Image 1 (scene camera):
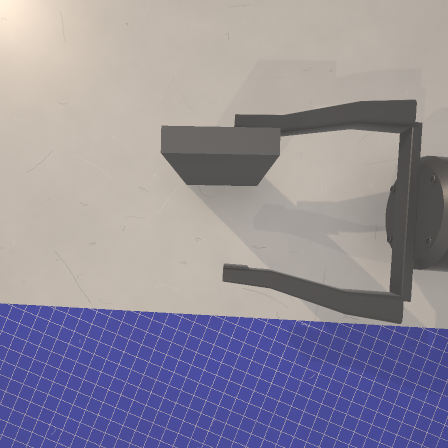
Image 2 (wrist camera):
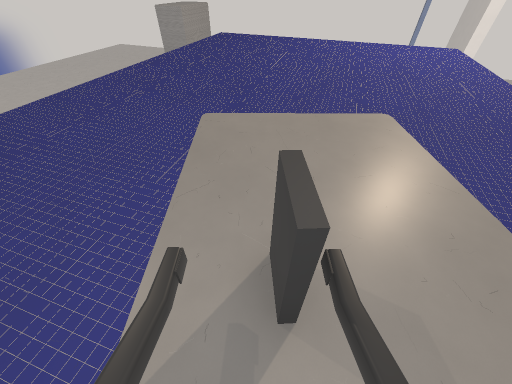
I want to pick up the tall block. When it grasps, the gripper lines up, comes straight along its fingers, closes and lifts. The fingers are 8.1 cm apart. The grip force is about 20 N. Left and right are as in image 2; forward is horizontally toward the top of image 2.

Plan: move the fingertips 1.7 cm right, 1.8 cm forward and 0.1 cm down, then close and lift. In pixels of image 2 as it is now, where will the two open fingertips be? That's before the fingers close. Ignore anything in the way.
[218, 231] and [342, 232]

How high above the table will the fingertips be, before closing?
4.8 cm

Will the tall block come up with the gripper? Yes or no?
Yes

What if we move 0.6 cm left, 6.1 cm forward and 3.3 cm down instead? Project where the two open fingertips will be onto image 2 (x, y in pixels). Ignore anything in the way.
[201, 214] and [293, 215]

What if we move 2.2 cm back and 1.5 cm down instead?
[181, 302] and [324, 303]

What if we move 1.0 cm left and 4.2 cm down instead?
[182, 286] and [296, 287]

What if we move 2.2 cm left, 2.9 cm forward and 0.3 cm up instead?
[160, 213] and [281, 214]
